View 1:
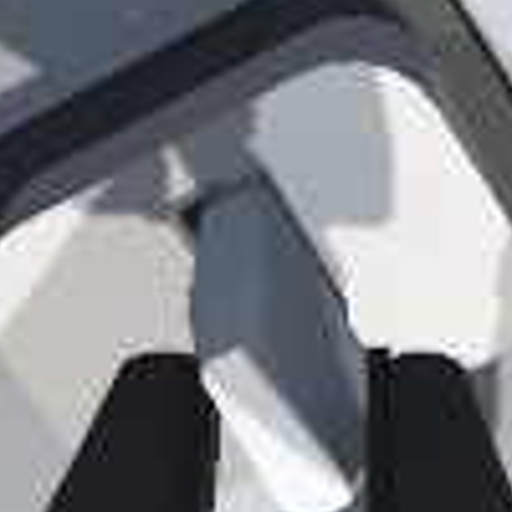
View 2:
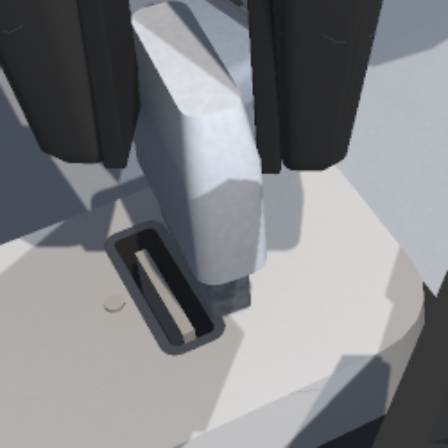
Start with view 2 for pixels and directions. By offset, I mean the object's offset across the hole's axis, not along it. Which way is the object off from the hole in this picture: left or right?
right

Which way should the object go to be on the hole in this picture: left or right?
left

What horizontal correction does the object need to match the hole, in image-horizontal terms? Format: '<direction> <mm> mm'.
left 5 mm

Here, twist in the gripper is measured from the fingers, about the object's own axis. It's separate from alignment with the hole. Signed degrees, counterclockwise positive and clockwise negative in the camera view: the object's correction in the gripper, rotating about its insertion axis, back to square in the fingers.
-28°

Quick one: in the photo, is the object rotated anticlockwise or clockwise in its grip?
It's rotated anticlockwise in its grip.

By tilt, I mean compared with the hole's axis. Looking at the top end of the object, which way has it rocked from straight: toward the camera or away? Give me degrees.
Toward the camera, 2°

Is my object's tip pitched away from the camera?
Yes.

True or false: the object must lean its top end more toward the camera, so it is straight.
False

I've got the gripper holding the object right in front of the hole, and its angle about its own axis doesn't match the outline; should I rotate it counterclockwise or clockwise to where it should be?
Rotate it 4° counterclockwise.

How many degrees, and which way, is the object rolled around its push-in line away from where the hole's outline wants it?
4° clockwise.

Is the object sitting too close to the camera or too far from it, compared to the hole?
Too far

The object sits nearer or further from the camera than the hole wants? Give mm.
Further, 2 mm.

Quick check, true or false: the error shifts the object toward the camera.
False

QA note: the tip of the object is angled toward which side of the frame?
Left

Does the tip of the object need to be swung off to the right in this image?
Yes.

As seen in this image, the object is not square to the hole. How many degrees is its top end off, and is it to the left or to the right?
2 degrees, to the right
